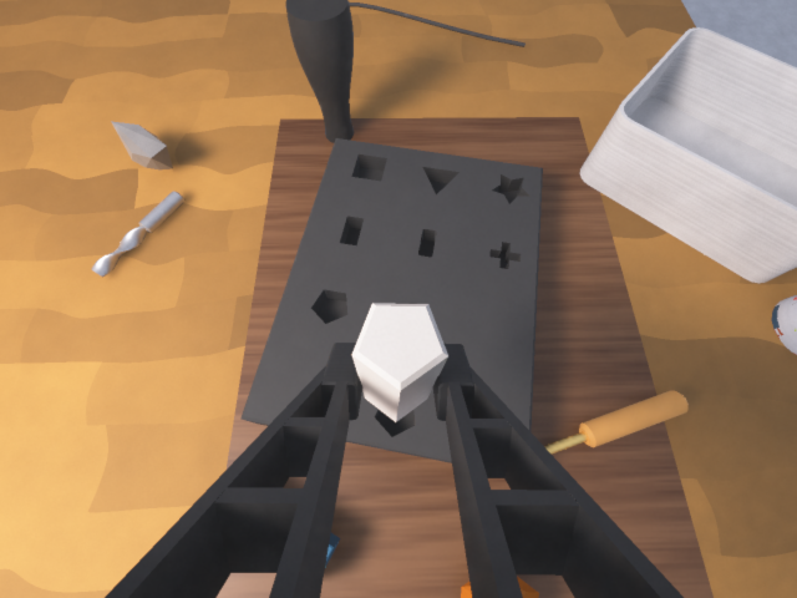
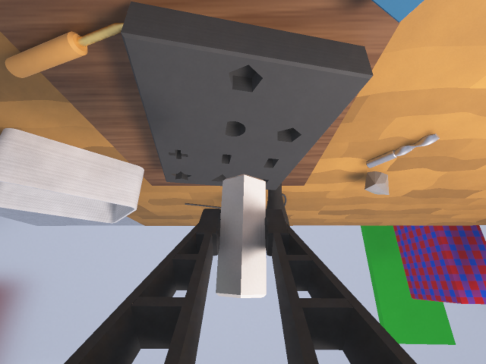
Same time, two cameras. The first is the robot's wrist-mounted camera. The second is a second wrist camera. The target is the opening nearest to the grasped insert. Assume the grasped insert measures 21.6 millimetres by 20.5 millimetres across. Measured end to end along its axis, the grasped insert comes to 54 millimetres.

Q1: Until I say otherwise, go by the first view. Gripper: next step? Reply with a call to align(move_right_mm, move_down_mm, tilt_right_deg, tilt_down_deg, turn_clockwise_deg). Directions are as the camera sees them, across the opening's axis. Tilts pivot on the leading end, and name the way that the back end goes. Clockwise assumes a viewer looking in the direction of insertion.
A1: align(-0.2, 0.0, -1, 1, 10)
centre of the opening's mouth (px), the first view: (396, 414)
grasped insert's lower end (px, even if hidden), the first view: (396, 389)
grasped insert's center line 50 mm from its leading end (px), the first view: (400, 344)
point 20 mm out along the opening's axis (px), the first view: (396, 409)
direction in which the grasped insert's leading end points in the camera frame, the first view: [-0.02, 0.42, 0.91]
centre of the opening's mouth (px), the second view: (244, 79)
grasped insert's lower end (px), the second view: (244, 181)
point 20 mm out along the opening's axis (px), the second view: (244, 104)
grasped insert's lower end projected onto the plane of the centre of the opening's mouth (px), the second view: (244, 79)
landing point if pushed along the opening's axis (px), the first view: (396, 414)
